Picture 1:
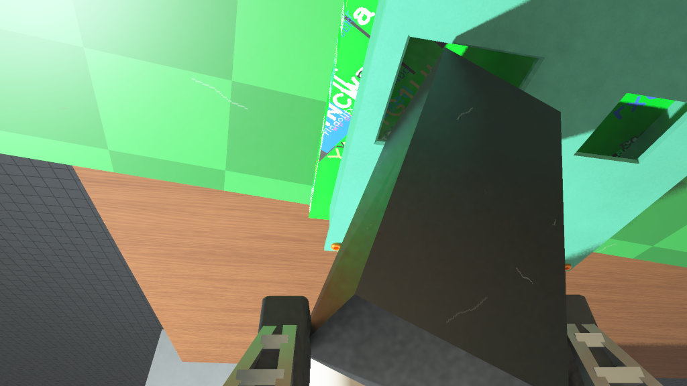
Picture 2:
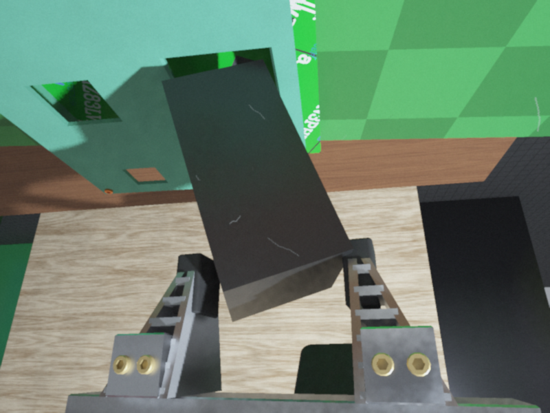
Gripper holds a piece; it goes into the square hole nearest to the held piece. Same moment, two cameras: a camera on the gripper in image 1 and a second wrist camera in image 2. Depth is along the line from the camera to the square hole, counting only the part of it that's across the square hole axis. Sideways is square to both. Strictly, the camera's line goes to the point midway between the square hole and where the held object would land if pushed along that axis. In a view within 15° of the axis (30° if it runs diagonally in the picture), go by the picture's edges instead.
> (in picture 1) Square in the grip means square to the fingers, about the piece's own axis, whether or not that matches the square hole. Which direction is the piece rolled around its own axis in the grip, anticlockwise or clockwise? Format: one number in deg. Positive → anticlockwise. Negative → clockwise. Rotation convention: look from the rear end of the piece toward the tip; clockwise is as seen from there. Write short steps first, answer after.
Across its tip, its midline runs from (413,96) to (515,152)
Square in the fingers, that would run from (407,112) to (527,138)
So it's rolled about 20° clockwise
Final answer: -20
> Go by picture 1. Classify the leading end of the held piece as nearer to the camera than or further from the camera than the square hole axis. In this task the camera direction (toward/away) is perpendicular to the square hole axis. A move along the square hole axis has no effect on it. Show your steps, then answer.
Picture 1: tip at (465,124), square hole at (450,105)
Picture 2: tip at (218,106), square hole at (228,91)
Let g be the gap along the axis, d the offset away from picture 1's camera, and s the offset to the right in picture 1
s ≈ 2.4 mm
In picture 1 it looks 7.6 mm out along the axis: 0.64 g + 0.77 d - 0.01 s = 7.6
In picture 2 it looks 6.6 mm out along the axis: 0.77 g - 0.4 d + 0.5 s = 6.6
Solving: g = 8.5 mm, d = 2.8 mm
Final answer: further
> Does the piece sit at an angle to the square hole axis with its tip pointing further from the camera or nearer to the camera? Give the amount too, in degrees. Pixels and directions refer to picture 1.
10° further
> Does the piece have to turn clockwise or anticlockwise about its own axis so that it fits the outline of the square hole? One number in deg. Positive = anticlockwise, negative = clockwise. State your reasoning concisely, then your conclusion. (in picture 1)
Across its tip, its midline runs from (413,96) to (515,152)
Matched to the square hole, that would run from (409,104) to (522,145)
So it's rolled about 10° clockwise
Final answer: +10
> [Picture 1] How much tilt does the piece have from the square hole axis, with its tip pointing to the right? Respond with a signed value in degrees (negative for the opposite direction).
+17
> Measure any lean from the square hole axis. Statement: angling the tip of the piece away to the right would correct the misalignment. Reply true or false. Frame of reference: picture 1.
false
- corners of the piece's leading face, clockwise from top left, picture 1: (445,47), (560,111), (480,185), (388,135)
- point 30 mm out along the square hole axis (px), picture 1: (470,168)
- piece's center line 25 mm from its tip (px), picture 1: (453,176)
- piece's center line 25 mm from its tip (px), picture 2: (235,152)
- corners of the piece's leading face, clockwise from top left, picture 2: (161,80), (262,59), (262,126), (181,146)
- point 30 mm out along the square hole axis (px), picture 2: (224,151)
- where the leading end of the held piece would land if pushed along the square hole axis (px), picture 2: (219,90)
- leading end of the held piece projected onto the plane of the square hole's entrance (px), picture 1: (459,109)
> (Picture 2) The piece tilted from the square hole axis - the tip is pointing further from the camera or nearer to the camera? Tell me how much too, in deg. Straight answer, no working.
8° further
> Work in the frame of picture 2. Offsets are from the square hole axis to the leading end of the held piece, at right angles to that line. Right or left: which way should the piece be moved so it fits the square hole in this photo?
right
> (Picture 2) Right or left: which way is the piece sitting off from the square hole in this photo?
left
